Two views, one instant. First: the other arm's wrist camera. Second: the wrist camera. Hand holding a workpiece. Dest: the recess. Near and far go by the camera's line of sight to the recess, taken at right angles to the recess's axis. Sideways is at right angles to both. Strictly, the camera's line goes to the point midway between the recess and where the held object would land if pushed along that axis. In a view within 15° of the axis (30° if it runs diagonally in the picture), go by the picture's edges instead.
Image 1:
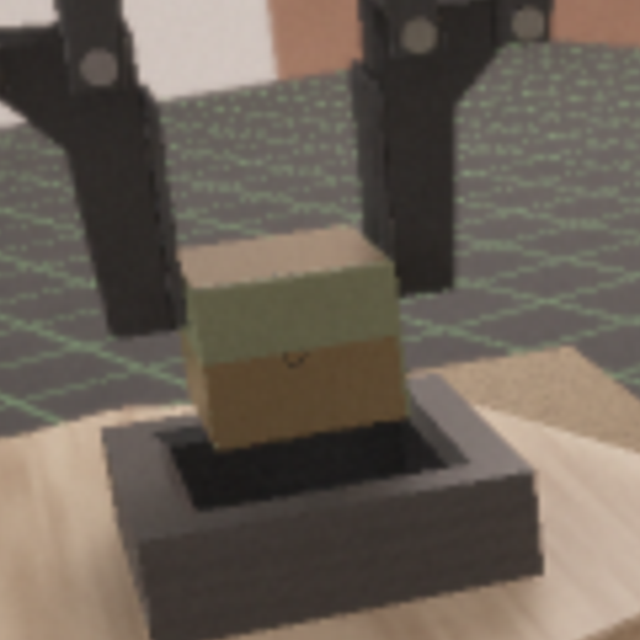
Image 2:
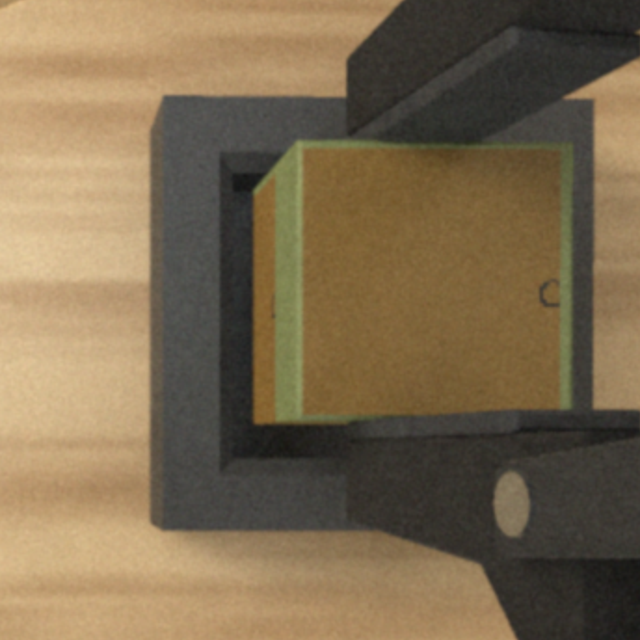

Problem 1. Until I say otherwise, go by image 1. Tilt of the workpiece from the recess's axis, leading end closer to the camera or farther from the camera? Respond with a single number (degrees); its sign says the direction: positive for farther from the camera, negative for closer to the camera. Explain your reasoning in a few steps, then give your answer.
If it were straight, the workpiece would be seen about 73° from end-on
It's seen about 73° from end-on
Its tail end leans 73 - 73 = 0°
=> 0

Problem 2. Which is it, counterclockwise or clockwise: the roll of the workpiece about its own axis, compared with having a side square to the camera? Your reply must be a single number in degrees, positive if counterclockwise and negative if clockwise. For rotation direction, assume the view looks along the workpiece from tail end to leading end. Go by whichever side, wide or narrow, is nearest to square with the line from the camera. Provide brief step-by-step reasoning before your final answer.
Across its leading end, its midline runs from (205, 424) to (388, 393)
Square to the camera, that would run from (204, 421) to (390, 397)
So it's rolled about 8° counterclockwise
=> 8

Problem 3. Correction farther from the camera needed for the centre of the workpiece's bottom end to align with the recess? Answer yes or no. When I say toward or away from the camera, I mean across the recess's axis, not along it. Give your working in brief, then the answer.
Image 1: leading end at (298, 409), recess at (305, 447)
Image 2: leading end at (368, 307), recess at (379, 314)
Let g be the gap along the axis, d the offset away from image 1's camera, and s the offset to the right in image 1
s ≈ -0.3 mm
In image 1 it looks 5.6 mm out along the axis: 0.95 g + 0.31 d = 5.6
In image 2 it looks -0.9 mm out along the axis: 0.31 g - 0.82 d + 0.47 s = -0.9
Solving: g = 5.0 mm, d = 2.8 mm
=> No
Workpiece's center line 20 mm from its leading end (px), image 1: (279, 272)
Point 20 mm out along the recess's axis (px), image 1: (287, 311)
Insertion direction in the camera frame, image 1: [0.06, 0.94, 0.34]
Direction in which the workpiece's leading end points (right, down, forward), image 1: [0.07, 0.94, 0.34]
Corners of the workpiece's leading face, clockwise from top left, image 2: (257, 194), (480, 195), (479, 420), (256, 420)
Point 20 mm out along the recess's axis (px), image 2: (438, 290)
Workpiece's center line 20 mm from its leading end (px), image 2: (428, 283)
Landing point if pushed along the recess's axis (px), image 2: (356, 313)
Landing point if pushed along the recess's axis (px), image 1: (302, 442)

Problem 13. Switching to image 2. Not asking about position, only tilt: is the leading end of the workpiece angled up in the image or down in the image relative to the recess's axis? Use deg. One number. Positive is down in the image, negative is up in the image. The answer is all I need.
0

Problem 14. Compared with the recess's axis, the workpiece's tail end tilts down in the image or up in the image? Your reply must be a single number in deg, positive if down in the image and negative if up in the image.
0
